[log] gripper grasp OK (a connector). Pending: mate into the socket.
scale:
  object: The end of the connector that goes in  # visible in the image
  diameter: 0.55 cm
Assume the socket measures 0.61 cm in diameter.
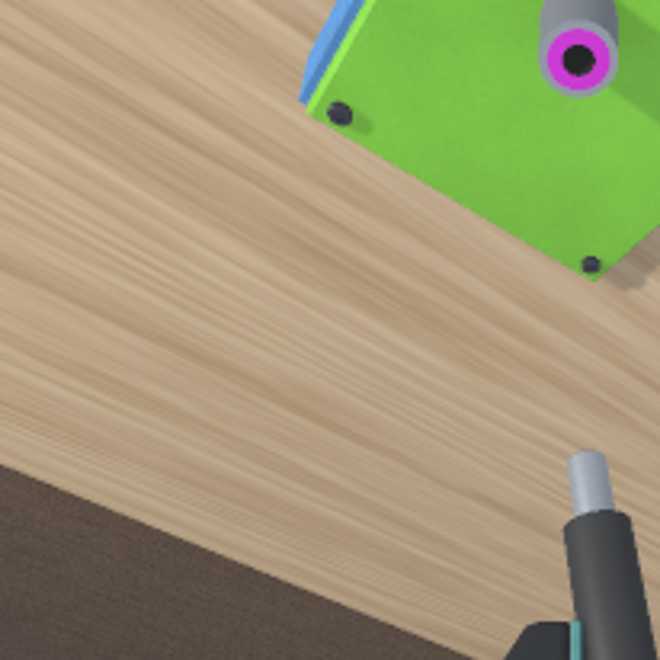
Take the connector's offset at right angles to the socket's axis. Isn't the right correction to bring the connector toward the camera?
Yes
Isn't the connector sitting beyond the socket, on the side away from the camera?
Yes
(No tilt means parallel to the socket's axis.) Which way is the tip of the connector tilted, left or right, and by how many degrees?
Left, 8 degrees
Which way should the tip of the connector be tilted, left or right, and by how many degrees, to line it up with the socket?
Right, 8 degrees
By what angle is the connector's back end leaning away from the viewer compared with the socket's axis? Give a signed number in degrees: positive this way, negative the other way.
-1
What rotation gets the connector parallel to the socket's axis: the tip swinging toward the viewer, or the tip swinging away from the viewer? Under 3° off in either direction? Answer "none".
none
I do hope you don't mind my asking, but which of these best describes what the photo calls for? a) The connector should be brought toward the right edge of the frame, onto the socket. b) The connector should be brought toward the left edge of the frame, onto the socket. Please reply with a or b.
b
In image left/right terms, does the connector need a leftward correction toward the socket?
Yes
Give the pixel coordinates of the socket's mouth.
(578, 60)
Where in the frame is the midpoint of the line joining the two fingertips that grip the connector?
(625, 628)
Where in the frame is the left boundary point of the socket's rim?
(561, 60)
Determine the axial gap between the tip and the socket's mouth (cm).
8.27
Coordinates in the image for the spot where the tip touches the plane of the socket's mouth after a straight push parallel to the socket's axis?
(585, 75)
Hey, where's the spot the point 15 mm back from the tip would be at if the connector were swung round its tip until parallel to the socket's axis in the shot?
(585, 556)
